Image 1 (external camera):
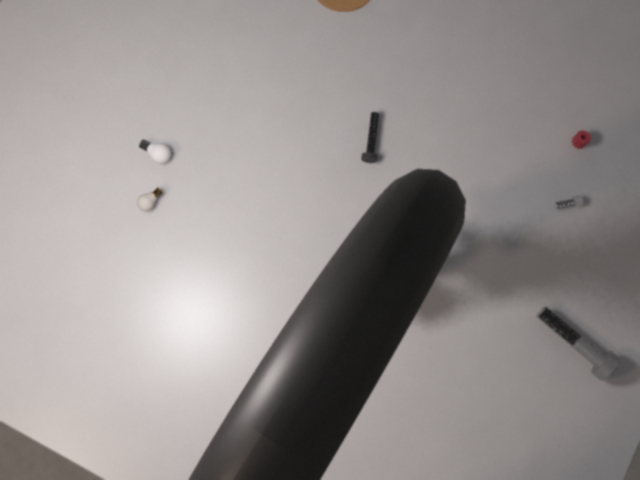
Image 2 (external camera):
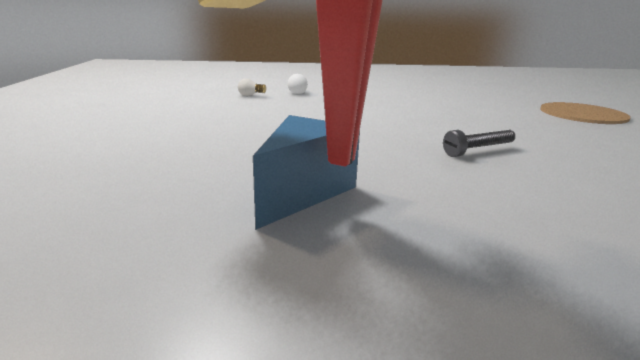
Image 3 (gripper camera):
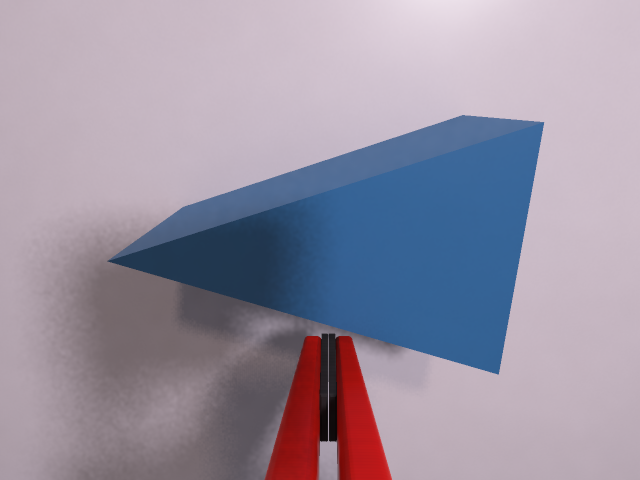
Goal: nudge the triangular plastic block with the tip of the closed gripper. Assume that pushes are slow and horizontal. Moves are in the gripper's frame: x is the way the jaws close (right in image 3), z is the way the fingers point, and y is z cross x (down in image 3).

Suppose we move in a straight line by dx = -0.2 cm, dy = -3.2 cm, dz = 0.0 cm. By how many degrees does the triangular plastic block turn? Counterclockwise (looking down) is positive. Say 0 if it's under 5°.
-24

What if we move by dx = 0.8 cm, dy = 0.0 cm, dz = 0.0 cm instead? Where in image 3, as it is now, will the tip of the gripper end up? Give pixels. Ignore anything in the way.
(358, 353)

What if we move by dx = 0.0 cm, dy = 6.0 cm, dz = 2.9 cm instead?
(328, 439)

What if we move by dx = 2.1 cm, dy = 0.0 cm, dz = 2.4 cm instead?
(394, 308)

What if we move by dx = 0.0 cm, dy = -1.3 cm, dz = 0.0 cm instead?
(328, 308)
